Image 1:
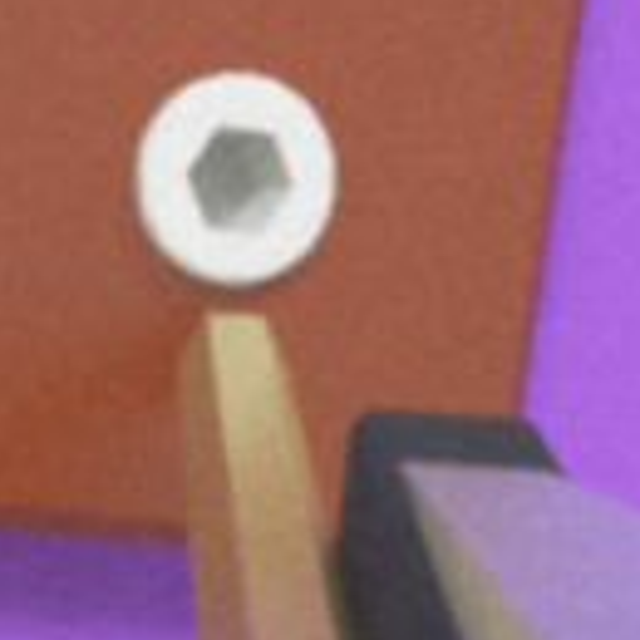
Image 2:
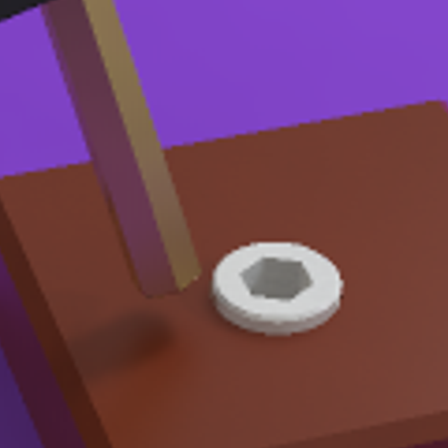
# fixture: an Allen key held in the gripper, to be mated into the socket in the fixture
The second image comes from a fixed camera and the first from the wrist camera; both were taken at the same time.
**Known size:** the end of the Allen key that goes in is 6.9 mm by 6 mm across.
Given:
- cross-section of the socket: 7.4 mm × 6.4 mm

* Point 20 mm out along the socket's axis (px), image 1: (351, 172)
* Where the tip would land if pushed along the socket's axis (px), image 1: (220, 359)
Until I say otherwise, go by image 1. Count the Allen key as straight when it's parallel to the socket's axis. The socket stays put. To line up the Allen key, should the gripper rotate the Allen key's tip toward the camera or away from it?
Rotate the tip 14.2° toward the camera.
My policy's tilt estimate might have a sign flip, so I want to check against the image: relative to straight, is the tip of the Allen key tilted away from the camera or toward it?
The tip is tilted away from the camera.
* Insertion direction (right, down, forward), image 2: [-0.01, 0.79, 0.61]
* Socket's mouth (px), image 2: (276, 278)
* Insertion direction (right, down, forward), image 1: [-0.25, -0.23, 0.94]
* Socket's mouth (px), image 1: (240, 180)
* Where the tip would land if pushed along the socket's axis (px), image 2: (168, 300)
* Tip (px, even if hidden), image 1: (231, 361)
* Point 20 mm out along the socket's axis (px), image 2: (282, 108)
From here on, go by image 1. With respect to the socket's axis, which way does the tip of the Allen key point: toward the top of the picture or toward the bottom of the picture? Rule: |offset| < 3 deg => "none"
Up
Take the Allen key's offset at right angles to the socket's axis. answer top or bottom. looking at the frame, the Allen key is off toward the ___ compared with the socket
bottom
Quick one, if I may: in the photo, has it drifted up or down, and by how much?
Down, 11 mm
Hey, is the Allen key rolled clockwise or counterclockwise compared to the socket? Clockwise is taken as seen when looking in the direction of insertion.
Counterclockwise
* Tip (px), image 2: (168, 281)
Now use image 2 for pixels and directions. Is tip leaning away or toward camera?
toward
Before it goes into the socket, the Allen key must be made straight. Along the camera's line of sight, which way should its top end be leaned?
Toward the camera
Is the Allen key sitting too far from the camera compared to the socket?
No
